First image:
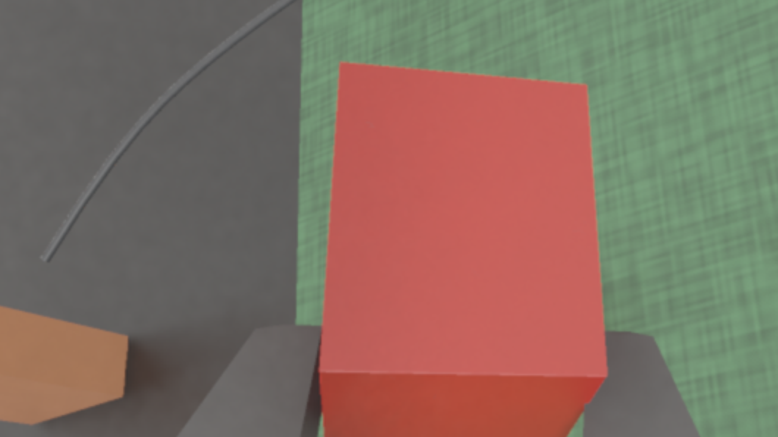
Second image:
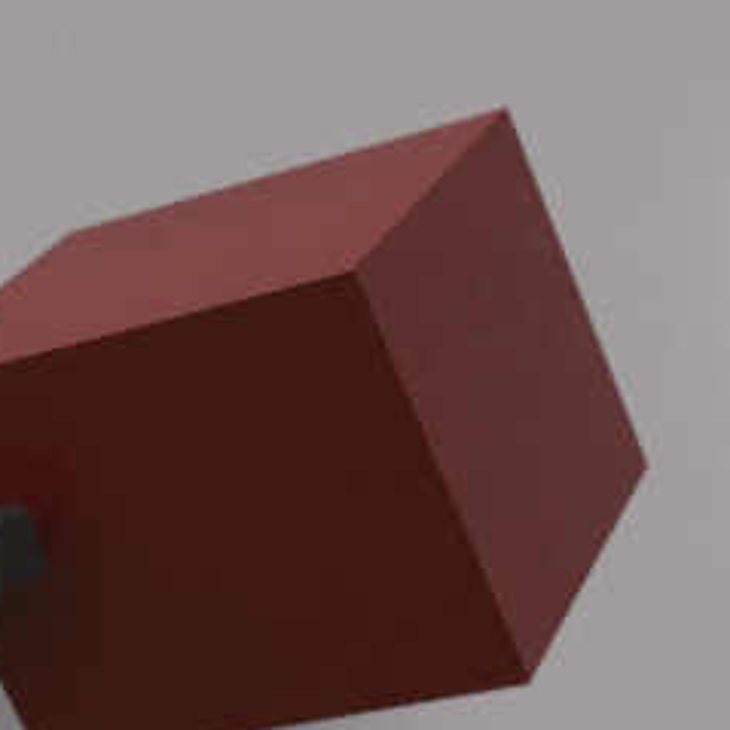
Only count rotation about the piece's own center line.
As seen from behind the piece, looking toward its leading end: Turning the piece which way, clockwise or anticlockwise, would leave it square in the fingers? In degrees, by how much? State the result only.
14 deg anticlockwise

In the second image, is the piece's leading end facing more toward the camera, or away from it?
toward

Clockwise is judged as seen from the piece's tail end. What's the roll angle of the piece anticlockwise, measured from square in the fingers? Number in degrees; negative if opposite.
-14

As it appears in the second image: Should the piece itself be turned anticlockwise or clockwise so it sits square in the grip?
clockwise

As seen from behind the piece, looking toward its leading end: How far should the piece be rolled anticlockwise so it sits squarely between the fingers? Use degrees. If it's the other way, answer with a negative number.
14
